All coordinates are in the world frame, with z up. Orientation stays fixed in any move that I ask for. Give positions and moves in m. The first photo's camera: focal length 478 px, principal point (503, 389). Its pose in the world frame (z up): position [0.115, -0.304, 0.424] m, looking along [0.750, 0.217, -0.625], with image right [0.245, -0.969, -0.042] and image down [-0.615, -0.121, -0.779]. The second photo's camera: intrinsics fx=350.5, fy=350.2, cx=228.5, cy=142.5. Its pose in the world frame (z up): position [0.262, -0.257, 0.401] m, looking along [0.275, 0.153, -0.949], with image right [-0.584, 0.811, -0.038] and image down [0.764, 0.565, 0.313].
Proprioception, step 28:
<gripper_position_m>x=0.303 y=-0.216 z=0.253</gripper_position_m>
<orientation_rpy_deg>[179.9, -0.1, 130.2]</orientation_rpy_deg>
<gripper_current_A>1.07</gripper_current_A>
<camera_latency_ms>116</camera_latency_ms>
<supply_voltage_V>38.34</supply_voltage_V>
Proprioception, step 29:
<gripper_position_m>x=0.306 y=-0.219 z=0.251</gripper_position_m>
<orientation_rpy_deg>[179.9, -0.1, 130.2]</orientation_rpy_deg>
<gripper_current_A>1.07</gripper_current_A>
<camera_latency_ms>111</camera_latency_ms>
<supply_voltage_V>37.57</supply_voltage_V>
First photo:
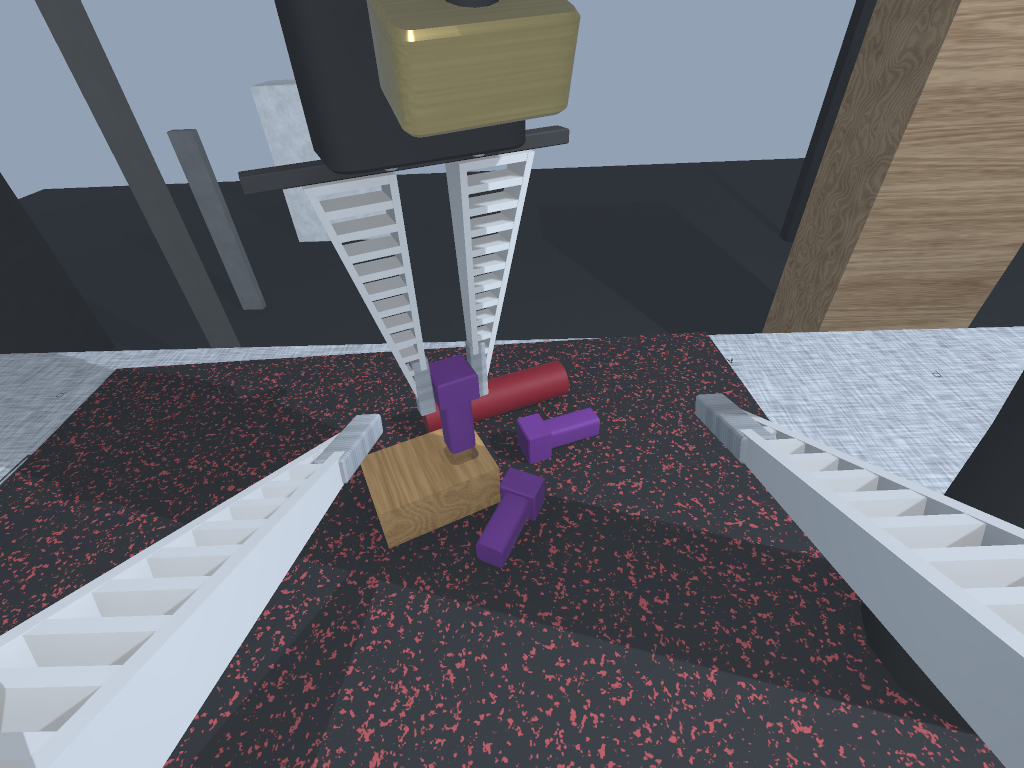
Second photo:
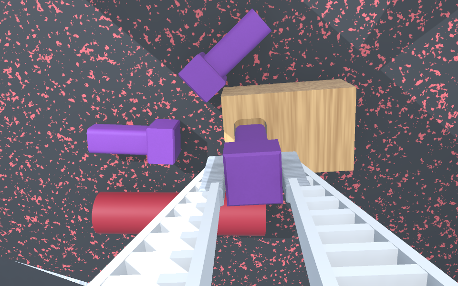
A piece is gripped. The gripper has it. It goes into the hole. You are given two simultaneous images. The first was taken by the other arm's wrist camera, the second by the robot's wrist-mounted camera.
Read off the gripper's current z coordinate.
0.251
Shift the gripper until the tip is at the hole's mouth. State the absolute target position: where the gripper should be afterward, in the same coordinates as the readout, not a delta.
x=0.306 y=-0.219 z=0.242
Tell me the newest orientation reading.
[179.9, -0.1, 130.2]
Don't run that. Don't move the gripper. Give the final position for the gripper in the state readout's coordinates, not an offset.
x=0.306 y=-0.219 z=0.251
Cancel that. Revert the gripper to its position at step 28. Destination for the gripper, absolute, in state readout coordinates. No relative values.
x=0.303 y=-0.216 z=0.253
